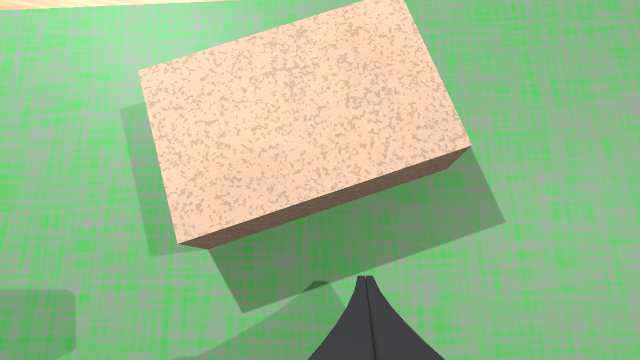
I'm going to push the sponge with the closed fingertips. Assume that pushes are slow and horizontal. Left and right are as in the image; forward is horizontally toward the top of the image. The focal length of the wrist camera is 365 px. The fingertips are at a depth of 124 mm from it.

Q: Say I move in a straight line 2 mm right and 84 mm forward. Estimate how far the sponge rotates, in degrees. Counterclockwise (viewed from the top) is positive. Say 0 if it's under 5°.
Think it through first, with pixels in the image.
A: The push goes from (364, 294) to (363, 73).
In the image, it goes mostly up.
The center of mass is at (300, 122).
The push's line passes right of the center of mass.
Pushing up, right of the center of mass, turns it counterclockwise.
Answer: 40
